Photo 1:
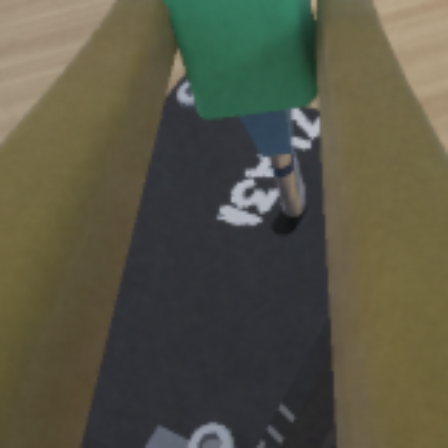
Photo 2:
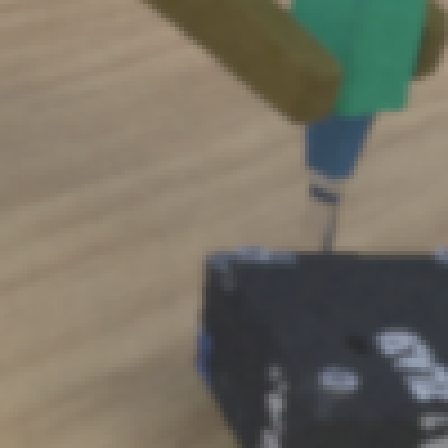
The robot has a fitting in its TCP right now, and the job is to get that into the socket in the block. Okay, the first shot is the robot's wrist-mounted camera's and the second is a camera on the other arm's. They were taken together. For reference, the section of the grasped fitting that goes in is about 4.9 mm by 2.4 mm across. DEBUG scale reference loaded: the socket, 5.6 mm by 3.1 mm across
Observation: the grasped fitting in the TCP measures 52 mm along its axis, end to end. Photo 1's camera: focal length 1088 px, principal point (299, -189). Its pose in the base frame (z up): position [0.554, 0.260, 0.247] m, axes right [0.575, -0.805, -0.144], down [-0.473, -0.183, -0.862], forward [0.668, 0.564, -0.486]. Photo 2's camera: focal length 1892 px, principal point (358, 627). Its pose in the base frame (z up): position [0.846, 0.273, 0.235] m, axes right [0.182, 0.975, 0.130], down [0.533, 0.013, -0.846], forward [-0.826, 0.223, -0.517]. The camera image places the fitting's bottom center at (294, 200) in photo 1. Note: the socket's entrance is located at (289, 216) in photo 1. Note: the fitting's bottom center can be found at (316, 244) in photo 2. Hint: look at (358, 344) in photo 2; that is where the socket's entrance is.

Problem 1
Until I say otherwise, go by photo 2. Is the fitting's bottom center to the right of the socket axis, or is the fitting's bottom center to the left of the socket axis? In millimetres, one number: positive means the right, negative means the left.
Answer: -7.2
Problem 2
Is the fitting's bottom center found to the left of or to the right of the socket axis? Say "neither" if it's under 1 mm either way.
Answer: left
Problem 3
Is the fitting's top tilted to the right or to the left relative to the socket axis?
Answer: right
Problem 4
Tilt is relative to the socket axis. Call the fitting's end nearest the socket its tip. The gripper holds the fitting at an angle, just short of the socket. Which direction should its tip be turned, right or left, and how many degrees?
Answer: Right, 3 degrees
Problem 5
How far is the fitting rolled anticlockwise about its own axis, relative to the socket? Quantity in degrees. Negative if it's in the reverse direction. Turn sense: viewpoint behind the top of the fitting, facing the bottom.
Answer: 28
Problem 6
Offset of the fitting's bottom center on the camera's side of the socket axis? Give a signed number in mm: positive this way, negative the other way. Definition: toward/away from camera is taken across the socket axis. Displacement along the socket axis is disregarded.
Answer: -3.3
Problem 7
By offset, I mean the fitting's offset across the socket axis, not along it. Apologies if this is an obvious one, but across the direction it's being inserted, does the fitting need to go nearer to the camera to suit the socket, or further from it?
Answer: nearer
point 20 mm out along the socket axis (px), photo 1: (264, 99)
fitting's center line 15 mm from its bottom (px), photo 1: (267, 101)
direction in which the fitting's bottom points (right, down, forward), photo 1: [0.19, 0.87, 0.46]
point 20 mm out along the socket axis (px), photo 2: (379, 198)
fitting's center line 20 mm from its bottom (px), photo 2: (342, 92)
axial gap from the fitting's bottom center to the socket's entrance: 11.6 mm
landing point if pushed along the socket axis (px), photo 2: (305, 327)
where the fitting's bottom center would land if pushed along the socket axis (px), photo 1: (308, 267)
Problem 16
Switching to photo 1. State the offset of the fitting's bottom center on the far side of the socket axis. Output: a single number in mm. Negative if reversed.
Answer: -7.9
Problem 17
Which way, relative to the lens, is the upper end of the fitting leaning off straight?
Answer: Away from the lens
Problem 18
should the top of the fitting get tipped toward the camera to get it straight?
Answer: yes
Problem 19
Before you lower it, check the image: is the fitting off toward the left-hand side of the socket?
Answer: No
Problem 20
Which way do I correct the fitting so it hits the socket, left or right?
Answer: left
